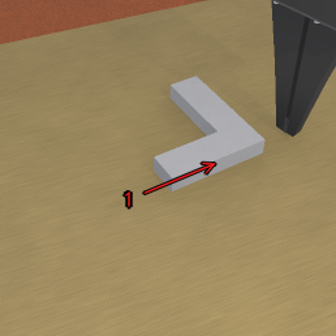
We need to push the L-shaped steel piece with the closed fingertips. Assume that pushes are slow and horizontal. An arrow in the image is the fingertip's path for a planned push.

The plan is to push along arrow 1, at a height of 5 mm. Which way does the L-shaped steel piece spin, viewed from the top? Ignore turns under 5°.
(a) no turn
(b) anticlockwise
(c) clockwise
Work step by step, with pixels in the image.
The push goes from (144, 193) to (213, 164).
In the image, it goes mostly right.
The center of mass is at (207, 133).
The push's line passes below the center of mass.
Pushing right, below the center of mass, turns it counterclockwise.
Answer: b
